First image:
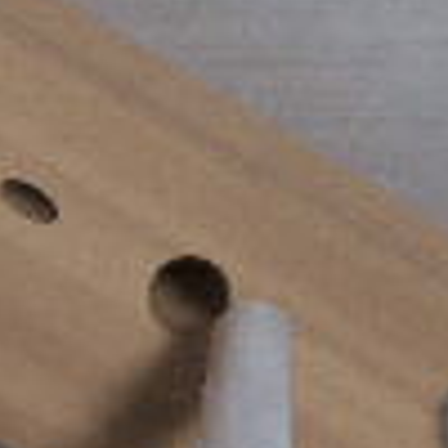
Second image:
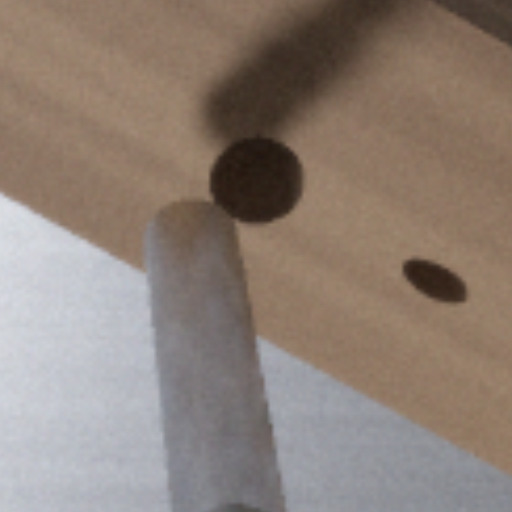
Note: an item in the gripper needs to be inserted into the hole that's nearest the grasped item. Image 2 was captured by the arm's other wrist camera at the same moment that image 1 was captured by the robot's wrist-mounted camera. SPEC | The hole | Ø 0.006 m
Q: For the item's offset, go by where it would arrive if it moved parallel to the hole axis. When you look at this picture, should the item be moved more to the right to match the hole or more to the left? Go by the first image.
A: left

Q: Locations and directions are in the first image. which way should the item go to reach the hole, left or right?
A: left

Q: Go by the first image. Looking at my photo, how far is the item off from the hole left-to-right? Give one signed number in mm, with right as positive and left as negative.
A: +4.5 mm
